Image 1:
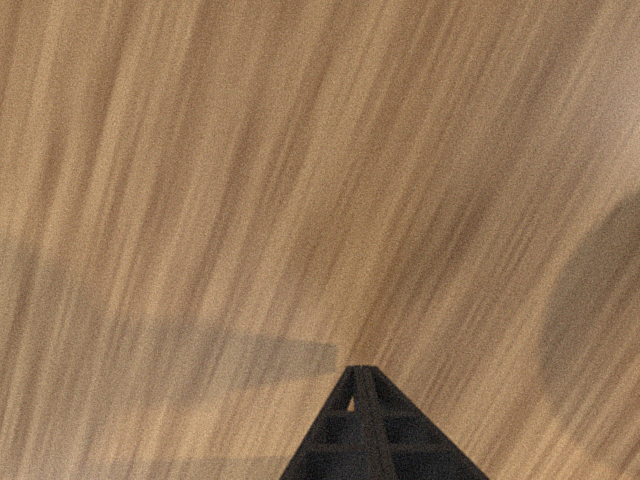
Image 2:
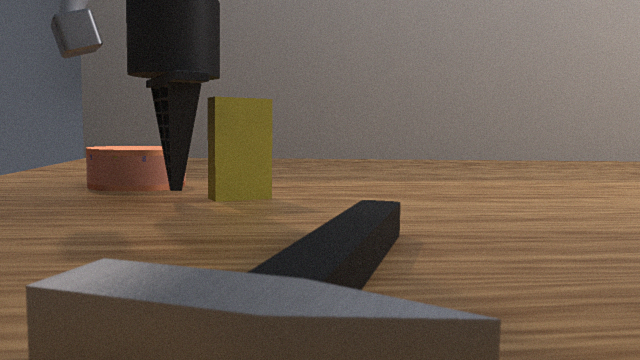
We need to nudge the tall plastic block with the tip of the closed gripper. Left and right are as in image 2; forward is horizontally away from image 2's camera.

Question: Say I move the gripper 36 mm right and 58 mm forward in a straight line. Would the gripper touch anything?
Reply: Yes.
